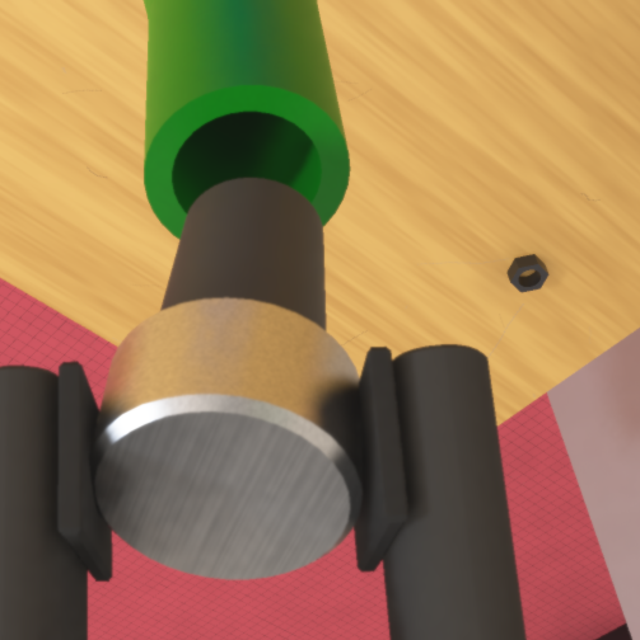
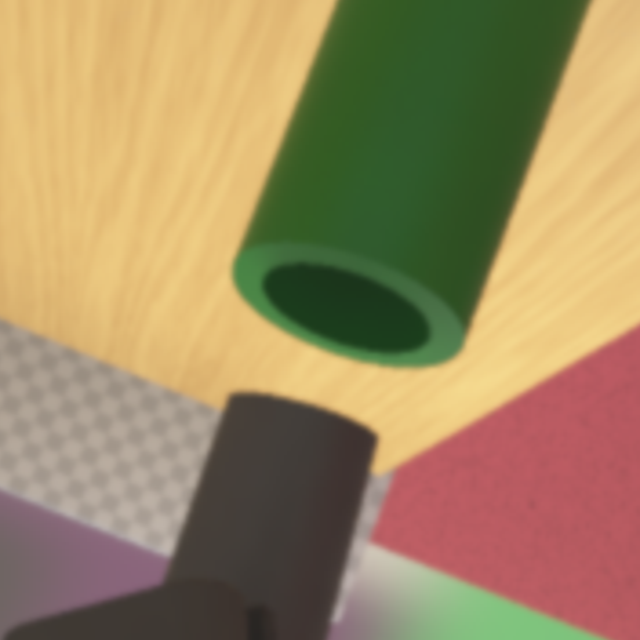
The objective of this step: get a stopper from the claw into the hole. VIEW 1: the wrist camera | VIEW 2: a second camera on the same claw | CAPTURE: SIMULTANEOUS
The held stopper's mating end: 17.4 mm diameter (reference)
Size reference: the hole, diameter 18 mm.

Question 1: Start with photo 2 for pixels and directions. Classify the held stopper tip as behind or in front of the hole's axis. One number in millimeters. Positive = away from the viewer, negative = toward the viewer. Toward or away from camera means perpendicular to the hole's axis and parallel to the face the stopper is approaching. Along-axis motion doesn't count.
-0.2
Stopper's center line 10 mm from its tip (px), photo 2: [273, 514]
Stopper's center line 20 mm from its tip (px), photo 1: [238, 355]
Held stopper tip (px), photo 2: [303, 418]
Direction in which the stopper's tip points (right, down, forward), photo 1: [0.14, -0.66, 0.73]
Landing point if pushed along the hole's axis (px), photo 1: [247, 176]
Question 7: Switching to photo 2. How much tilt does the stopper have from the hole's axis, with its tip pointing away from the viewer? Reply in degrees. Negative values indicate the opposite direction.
-6
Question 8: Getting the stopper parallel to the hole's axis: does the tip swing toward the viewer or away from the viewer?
Away
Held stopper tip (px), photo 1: [253, 236]
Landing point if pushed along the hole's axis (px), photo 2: [344, 310]
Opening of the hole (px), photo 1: [246, 176]
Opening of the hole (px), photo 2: [345, 310]
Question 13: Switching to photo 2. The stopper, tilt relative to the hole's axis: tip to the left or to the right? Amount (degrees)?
4 deg left
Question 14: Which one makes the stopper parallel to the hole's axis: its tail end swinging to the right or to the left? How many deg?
4 deg left
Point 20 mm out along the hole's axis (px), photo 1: [255, 280]
